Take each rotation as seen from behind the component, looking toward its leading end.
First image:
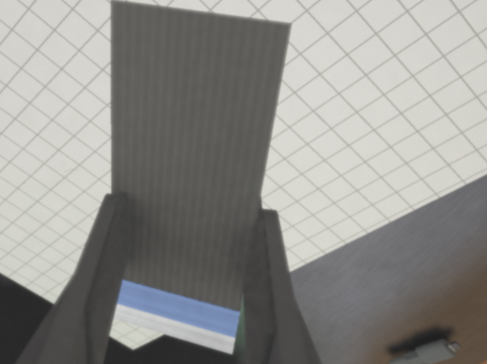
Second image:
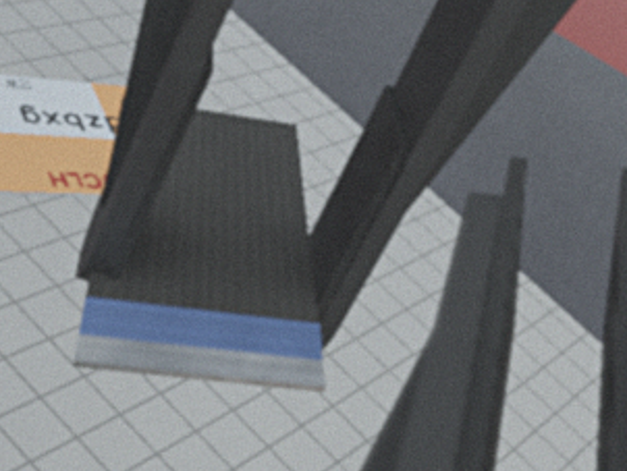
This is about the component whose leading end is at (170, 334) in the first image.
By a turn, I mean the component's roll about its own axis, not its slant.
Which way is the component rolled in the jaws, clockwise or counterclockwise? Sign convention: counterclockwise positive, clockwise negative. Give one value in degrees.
-13
